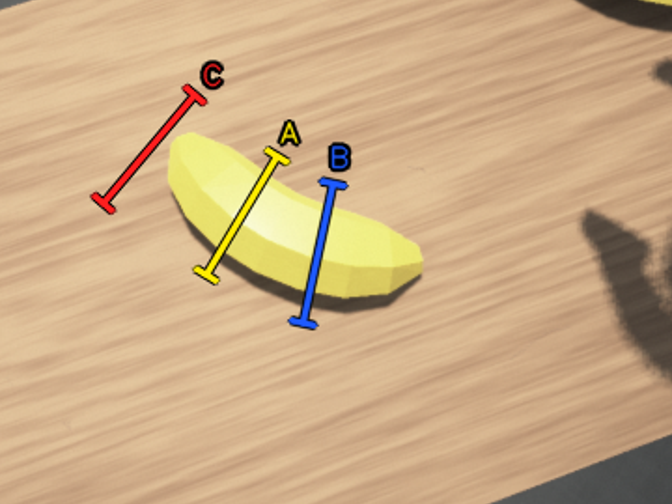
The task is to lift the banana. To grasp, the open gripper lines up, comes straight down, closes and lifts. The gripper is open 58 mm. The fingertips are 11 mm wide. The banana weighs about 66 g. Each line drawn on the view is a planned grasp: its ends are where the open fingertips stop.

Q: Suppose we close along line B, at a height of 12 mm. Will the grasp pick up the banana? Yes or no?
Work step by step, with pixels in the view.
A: Open fingertips: (303, 323) and (333, 183)
Way in: clear.
The fingers overlap it by 19 mm from their tips.
Width at the pads: 35 mm
Once gripped, the pads press on it about 5° from head-on.
Weight: about 66 g
Center of mass: (282, 223), 16 mm horizontally from the middle of where it's gripped
The pads can hold that.
Answer: Yes
